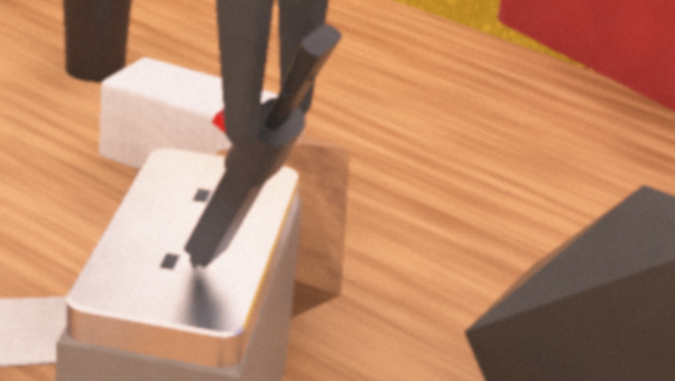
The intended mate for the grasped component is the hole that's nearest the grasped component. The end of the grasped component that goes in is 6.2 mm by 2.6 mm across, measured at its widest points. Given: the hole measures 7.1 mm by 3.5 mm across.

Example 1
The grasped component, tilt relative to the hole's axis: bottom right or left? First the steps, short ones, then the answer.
Bottom at x=196, y=265
50 mm back along its center line: x=274, y=124
If it were straight, that would be at x=210, y=57
The difference has a component of 66.1 px right
At about 4.96 px/mm, that's 66.1 / 4.96 = 13.3 mm
Its tail end leans asin(13.3 / 50) = 15° that way, so its bottom points left
Final answer: left
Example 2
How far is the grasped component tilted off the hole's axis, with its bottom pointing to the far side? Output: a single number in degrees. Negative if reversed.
23
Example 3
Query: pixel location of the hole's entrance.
x=169, y=261
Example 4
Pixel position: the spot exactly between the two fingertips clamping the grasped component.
x=268, y=128
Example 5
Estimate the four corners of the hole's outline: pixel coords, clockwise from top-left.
x=166, y=252, x=181, y=254, x=173, y=270, x=158, y=267
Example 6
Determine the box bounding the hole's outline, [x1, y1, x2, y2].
[158, 252, 181, 270]
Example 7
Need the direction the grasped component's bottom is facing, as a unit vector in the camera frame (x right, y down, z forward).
[-0.28, 0.63, 0.72]
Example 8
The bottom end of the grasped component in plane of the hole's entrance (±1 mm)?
yes
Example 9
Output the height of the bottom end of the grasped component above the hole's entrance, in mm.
0.6
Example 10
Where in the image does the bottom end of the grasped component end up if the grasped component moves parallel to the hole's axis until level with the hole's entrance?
x=196, y=267
